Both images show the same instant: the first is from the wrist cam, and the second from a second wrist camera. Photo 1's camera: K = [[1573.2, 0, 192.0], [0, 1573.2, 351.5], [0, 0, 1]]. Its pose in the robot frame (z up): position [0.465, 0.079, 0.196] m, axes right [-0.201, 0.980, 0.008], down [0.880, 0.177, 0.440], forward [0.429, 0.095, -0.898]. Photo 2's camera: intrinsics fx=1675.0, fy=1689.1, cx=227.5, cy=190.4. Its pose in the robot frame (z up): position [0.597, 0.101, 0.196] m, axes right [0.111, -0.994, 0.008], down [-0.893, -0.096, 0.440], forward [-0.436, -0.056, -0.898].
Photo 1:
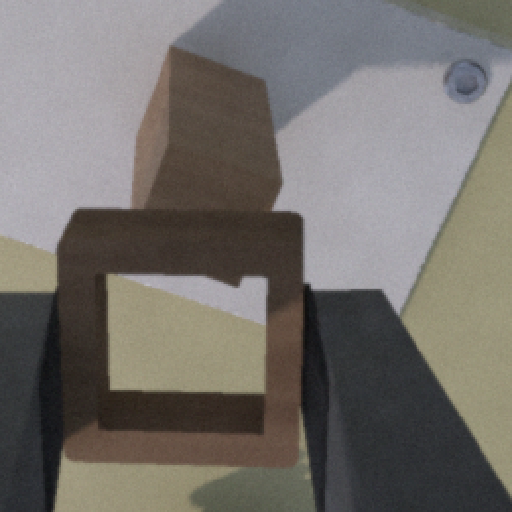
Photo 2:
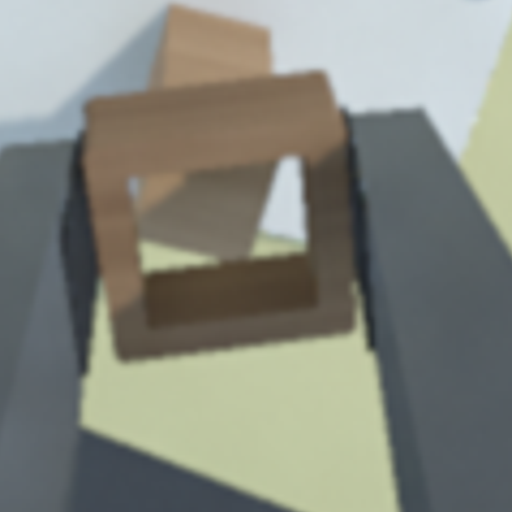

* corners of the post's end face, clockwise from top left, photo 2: (160, 130), (281, 160), (247, 267), (130, 238)
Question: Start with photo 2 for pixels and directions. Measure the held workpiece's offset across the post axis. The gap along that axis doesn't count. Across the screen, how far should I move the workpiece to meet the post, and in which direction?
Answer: 1.1 mm to the left
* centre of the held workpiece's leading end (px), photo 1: (187, 318)
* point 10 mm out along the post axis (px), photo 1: (205, 254)
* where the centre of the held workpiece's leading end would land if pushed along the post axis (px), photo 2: (216, 140)
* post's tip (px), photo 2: (205, 200)
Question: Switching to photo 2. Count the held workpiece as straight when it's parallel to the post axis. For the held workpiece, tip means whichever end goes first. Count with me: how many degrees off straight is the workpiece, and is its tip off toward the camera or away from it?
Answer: 4 degrees, toward the camera.
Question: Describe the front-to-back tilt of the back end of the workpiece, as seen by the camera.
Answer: Leaning away from the camera
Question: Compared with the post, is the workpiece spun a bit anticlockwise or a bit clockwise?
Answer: anticlockwise
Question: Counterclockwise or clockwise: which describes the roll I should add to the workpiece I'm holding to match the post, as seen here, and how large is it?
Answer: Clockwise, 21°.
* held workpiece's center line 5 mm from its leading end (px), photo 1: (184, 336)
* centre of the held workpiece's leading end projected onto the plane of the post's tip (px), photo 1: (187, 274)
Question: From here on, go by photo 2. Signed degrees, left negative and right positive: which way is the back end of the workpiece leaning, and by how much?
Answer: +5°
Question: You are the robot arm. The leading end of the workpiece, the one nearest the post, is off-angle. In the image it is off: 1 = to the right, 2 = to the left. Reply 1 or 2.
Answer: 2
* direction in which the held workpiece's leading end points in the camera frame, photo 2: [-0.09, -0.50, 0.86]
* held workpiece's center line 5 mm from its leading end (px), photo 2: (221, 217)
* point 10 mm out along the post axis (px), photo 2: (204, 246)
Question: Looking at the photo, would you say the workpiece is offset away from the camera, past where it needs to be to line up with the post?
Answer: No
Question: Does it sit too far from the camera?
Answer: No.
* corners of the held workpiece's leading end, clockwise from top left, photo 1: (70, 206), (304, 210), (299, 425), (77, 419)
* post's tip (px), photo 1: (204, 216)
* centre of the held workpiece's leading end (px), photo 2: (216, 189)
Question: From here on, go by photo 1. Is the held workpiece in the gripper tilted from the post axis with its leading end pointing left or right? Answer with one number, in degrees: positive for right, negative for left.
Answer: 4
